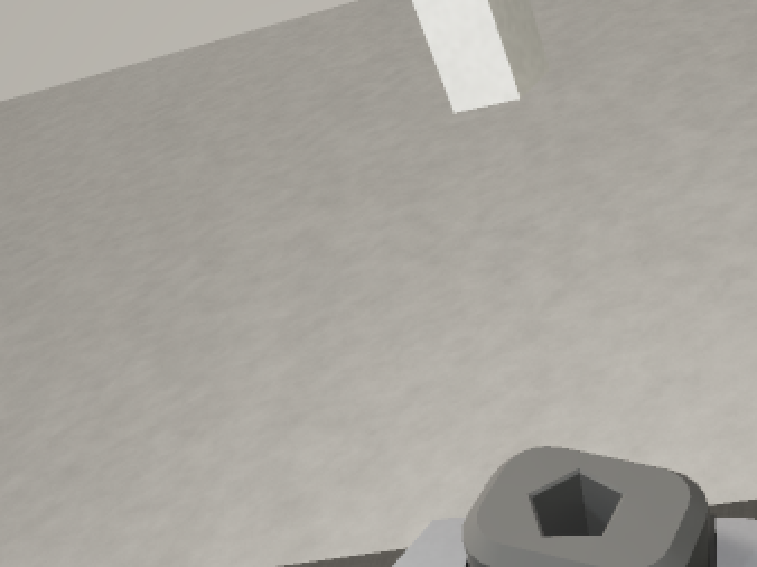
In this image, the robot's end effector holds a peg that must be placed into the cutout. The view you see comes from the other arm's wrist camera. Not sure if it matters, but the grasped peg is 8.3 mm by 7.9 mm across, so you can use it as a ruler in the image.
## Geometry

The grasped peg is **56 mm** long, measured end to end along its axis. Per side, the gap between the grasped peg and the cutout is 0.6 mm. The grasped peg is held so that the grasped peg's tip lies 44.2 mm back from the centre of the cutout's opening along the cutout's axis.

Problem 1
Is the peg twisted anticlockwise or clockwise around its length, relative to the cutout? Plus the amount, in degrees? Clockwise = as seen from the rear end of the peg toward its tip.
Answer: 2° clockwise
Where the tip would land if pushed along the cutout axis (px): [563, 497]
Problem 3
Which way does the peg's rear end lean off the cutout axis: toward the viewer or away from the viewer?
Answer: Away
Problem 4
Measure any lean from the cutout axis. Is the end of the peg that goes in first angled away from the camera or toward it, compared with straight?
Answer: toward
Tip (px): [495, 87]
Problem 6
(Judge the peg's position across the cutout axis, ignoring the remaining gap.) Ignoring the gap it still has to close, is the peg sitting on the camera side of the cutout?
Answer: No
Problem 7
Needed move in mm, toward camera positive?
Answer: 1 mm
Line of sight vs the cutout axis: 45°
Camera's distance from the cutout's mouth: 11.1 cm
